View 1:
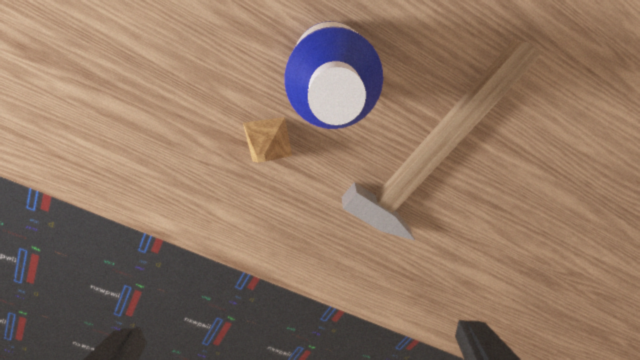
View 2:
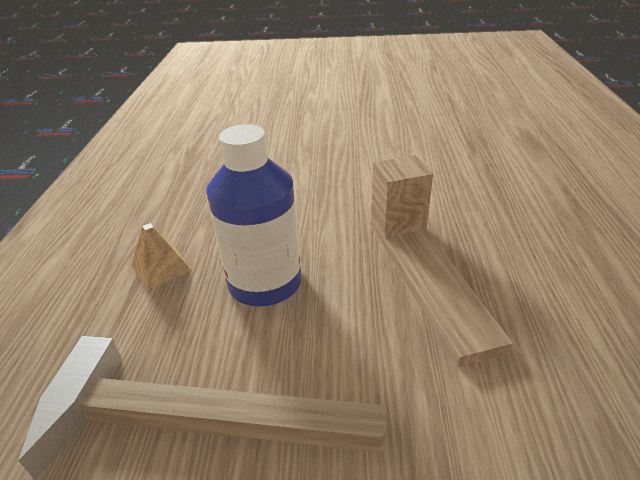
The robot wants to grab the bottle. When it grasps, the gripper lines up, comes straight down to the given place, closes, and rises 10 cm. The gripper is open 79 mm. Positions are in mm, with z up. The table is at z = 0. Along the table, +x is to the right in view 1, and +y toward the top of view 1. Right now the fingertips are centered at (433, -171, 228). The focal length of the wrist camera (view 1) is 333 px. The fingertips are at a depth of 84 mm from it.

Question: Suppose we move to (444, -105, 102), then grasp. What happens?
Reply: The fingers miss it, and close on air.

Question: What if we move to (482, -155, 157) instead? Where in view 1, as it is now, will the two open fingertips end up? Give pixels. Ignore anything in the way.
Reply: (329, 161) and (516, 155)

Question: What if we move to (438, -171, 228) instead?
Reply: (163, 334) and (474, 327)
